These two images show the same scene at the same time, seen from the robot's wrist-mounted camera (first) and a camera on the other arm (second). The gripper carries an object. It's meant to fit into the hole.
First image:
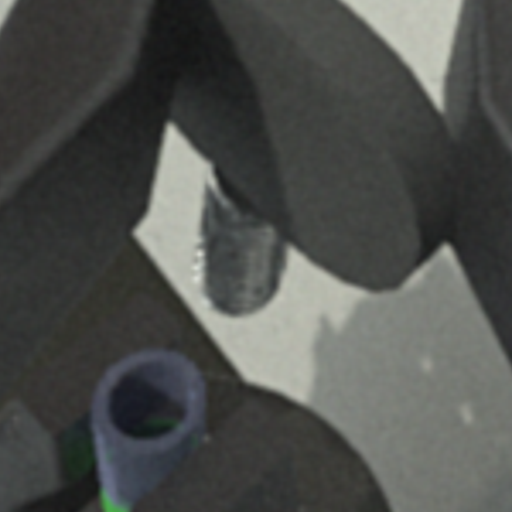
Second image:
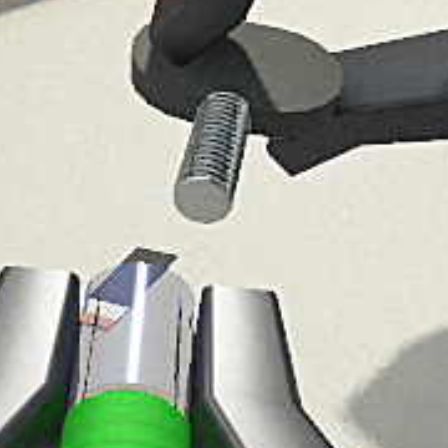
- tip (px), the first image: (238, 276)
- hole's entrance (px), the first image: (149, 399)
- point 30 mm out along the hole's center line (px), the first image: (141, 265)
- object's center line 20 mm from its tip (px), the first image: (255, 189)
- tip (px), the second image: (201, 202)
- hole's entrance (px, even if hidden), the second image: (139, 302)
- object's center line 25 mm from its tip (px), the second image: (225, 111)
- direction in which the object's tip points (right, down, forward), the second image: [-0.16, 0.72, -0.68]
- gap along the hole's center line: 29.1 mm
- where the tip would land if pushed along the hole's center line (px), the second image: (197, 342)
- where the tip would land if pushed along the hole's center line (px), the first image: (234, 404)
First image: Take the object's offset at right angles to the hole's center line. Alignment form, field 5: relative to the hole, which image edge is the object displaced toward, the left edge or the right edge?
Right edge
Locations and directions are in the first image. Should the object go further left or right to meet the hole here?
left
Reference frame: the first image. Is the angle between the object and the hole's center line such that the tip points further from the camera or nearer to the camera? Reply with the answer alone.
further
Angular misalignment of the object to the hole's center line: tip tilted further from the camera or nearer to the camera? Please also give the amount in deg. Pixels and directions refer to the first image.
9° further
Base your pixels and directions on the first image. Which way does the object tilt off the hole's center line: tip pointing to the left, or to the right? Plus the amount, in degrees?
3° left
